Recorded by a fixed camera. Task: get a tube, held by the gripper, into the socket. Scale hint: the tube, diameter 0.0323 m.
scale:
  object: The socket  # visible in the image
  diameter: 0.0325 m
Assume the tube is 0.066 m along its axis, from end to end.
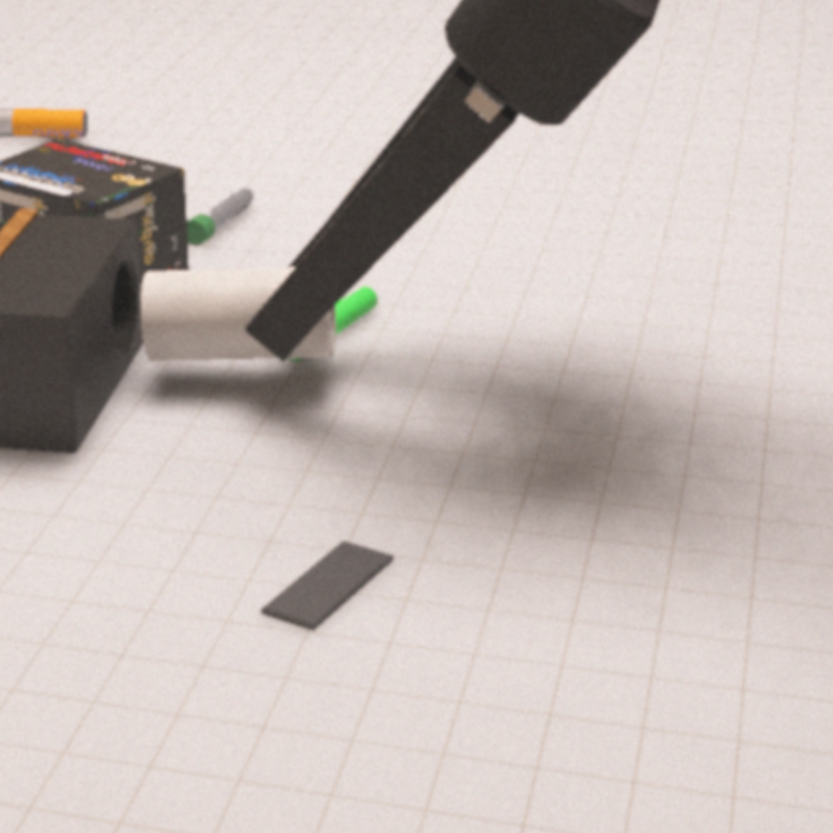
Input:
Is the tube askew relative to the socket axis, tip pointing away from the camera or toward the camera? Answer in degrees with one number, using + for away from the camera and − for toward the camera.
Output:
-4

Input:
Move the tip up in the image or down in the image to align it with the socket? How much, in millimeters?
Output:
4 mm up

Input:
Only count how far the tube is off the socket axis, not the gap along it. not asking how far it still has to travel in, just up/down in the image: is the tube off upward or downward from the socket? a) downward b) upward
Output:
a

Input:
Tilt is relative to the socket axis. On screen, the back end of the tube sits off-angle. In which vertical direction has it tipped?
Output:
Up

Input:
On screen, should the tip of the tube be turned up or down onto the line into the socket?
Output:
up

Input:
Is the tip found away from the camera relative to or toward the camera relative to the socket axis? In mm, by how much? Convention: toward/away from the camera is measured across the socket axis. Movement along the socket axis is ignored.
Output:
Unclear from this view: probably between 10 mm toward and 2 mm away. A closer look or another angle would help.
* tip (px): [149, 316]
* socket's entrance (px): [125, 305]
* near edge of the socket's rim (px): [113, 305]
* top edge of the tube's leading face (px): [148, 272]
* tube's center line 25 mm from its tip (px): [217, 315]
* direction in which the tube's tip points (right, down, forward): [-0.98, 0.01, 0.18]
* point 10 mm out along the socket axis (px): [151, 307]
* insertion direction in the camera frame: [-0.97, -0.08, 0.24]
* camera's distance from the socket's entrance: 69.0 cm
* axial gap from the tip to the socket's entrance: 10 mm
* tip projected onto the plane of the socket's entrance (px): [122, 315]
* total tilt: 6°
